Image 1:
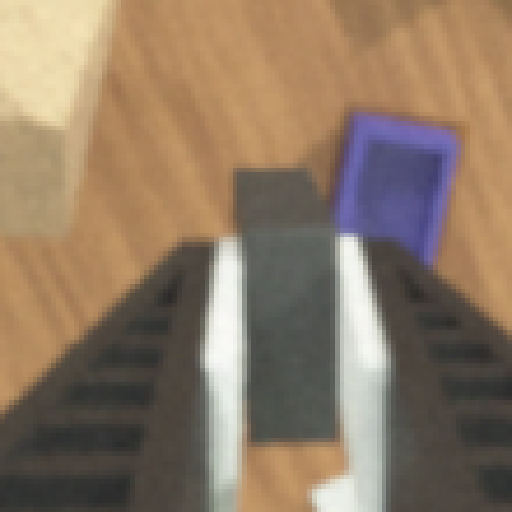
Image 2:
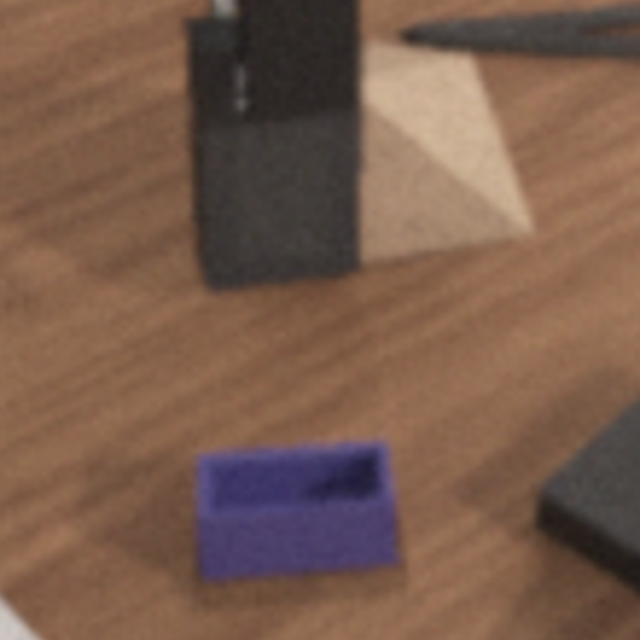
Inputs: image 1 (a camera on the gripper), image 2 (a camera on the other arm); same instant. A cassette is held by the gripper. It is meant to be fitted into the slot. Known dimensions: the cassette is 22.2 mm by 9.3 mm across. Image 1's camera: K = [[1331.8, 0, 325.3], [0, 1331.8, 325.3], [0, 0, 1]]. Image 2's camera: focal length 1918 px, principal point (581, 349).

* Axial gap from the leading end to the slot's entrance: 25.2 mm
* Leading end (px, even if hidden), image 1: (271, 253)
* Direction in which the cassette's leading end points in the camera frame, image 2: [-0.08, 0.80, 0.59]
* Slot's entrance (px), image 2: (294, 478)
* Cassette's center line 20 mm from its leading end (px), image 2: (276, 149)

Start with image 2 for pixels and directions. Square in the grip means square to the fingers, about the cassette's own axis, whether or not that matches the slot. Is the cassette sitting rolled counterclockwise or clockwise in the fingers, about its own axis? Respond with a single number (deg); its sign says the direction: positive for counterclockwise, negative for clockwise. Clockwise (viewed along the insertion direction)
0.1
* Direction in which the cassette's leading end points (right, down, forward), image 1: [-0.10, -0.27, 0.96]
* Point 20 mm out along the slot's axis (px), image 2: (287, 364)

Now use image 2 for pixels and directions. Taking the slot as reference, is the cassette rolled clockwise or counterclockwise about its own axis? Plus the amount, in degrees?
Counterclockwise, 11.5°

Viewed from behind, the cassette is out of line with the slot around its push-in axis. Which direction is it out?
Counterclockwise
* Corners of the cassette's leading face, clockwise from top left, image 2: (199, 262), (341, 243), (356, 273), (211, 294)
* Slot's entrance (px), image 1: (388, 228)

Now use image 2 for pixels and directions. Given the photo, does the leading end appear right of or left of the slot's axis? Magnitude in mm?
Left, 0.4 mm
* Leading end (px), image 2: (277, 268)
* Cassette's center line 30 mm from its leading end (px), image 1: (287, 316)

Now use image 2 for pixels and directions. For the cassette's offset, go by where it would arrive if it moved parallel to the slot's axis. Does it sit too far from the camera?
Yes.

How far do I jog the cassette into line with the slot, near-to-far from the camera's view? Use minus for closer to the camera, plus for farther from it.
-17.4 mm
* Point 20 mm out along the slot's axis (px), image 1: (401, 264)

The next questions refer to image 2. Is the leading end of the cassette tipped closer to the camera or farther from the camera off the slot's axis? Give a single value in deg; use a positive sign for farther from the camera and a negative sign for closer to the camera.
2.5
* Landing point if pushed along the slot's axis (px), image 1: (270, 209)
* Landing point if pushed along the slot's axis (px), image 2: (287, 408)

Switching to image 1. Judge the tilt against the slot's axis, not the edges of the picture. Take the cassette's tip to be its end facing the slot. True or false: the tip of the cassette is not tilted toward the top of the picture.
True

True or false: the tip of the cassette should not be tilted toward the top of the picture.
False
